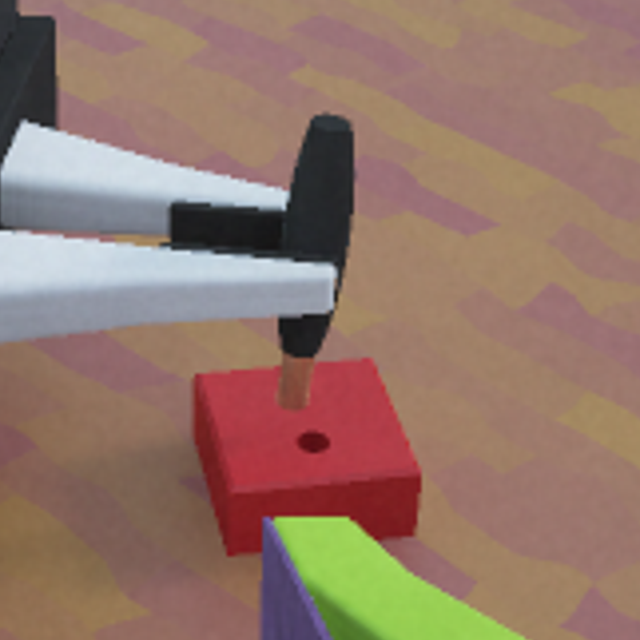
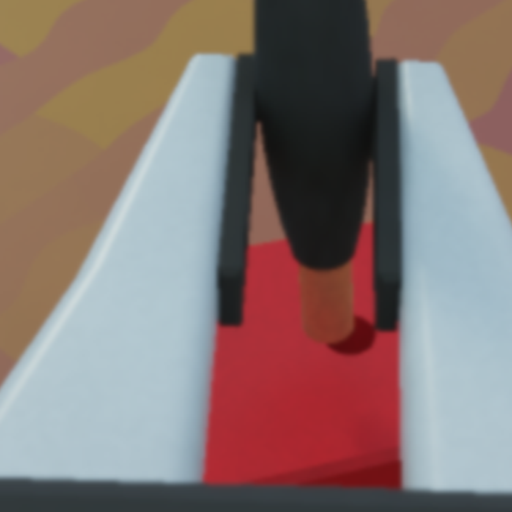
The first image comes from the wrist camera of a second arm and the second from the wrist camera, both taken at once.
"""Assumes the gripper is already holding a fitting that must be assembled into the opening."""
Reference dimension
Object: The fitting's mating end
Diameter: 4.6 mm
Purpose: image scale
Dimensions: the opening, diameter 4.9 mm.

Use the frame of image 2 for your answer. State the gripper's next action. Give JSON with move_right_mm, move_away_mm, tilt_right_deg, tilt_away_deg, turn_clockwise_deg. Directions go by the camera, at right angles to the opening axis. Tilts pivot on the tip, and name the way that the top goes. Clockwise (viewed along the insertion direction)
{"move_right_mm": 1.9, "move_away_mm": 3.5, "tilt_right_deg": 4, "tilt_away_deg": -4, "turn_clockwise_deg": 0}
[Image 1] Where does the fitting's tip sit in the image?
(292, 402)
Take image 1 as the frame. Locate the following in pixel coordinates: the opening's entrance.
(313, 442)
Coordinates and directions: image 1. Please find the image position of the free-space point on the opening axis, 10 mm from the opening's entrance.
(316, 385)
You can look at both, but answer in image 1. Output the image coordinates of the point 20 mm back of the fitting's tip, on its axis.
(309, 280)
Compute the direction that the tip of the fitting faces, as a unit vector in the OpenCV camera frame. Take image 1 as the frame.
[-0.08, 0.85, 0.53]
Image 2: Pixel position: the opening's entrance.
(349, 334)
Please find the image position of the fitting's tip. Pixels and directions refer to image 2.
(328, 325)
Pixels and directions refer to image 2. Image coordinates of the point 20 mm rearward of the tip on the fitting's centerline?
(318, 148)
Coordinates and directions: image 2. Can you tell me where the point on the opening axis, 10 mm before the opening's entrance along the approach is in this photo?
(353, 259)
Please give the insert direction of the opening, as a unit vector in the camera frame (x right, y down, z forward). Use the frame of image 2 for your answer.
[-0.04, 0.77, 0.64]
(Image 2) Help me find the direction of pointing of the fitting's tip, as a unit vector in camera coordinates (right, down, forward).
[0.04, 0.81, 0.58]
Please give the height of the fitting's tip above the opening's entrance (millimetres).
5.2 mm
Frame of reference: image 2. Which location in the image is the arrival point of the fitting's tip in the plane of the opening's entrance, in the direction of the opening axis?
(326, 363)
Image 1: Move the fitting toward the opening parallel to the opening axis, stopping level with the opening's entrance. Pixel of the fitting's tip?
(290, 431)
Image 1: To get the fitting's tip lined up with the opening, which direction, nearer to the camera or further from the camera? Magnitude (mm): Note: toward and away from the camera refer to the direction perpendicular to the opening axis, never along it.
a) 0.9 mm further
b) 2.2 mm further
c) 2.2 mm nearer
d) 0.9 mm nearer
c
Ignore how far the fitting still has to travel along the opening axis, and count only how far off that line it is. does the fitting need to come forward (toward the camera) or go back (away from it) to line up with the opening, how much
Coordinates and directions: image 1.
forward, 2.2 mm
